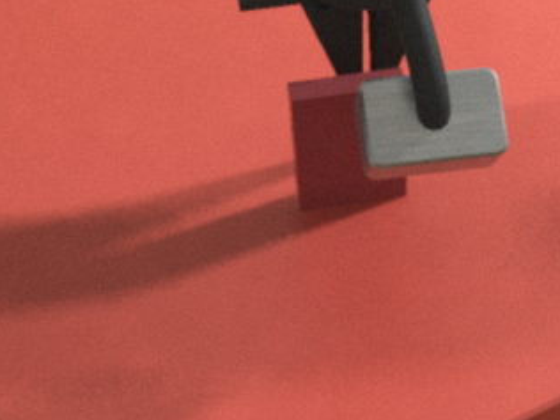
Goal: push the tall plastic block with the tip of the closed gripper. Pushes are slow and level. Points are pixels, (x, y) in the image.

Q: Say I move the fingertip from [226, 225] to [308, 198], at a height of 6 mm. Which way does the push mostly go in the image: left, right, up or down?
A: right

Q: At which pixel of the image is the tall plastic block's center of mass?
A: [349, 141]

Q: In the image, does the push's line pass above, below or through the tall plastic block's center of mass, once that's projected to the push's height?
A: Through it

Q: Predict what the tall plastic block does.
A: It slides along with almost no turn.
